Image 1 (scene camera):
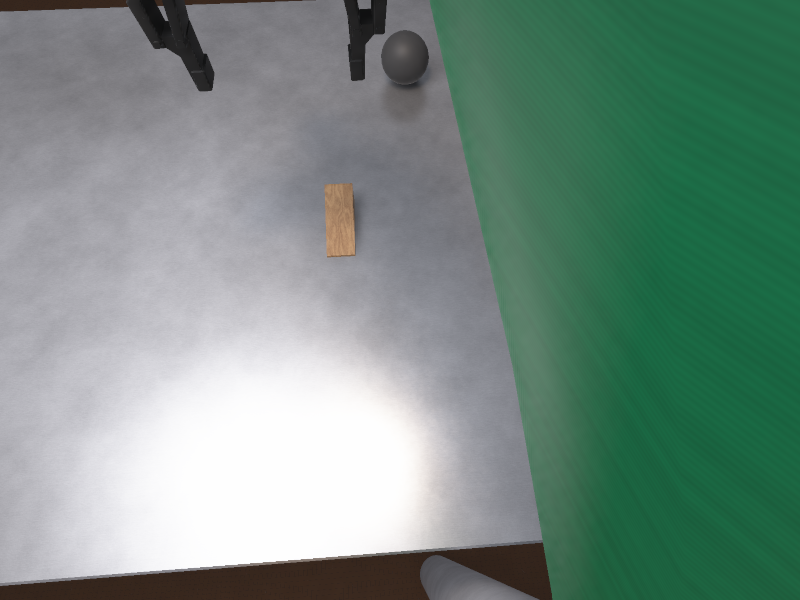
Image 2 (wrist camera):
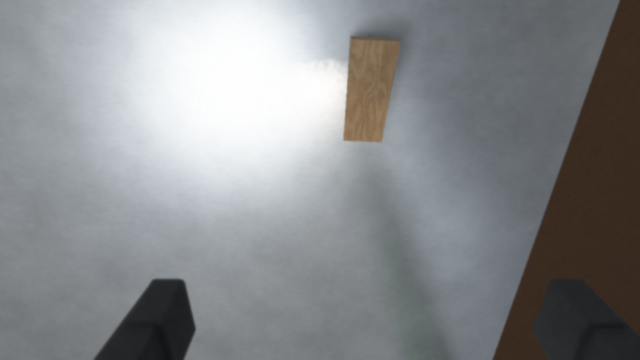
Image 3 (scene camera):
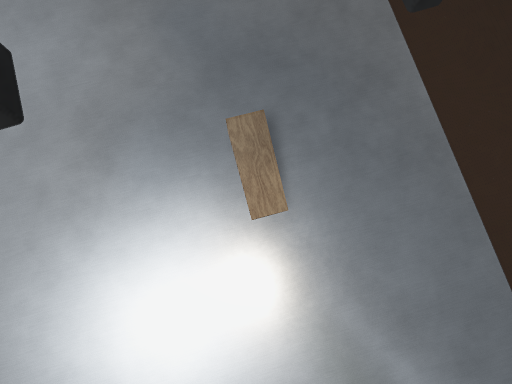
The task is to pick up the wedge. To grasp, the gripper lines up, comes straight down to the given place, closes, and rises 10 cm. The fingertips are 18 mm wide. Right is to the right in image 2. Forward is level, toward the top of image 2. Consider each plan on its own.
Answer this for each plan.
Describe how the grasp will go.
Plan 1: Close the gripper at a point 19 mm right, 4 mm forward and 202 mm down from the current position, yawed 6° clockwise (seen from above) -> It's held firmly, and lifts cleanly.
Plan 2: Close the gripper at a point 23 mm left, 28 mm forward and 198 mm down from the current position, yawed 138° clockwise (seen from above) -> A finger hits the wedge on the way in.
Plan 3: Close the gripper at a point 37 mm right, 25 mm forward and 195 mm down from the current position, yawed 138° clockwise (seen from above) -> It slips out of the fingers as they lift.
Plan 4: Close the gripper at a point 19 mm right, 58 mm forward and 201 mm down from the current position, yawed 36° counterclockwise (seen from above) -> It slips out as the fingers close.
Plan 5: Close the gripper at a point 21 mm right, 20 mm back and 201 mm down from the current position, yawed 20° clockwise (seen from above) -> It slips out of the fingers as they lift.
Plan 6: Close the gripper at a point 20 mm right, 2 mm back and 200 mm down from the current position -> It's held firmly, and lifts cleanly.
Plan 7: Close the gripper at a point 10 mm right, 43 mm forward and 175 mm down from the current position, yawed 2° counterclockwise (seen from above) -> The fingers miss it, and close on air.
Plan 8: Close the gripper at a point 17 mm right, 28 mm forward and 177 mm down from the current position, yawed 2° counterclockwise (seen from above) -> The fingers miss it, and close on air.
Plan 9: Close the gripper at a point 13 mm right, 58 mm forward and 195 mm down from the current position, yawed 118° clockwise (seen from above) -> It slips out as the fingers close.
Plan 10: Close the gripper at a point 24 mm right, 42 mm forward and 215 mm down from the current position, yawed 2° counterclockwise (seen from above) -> A finger hits the table on the way in.
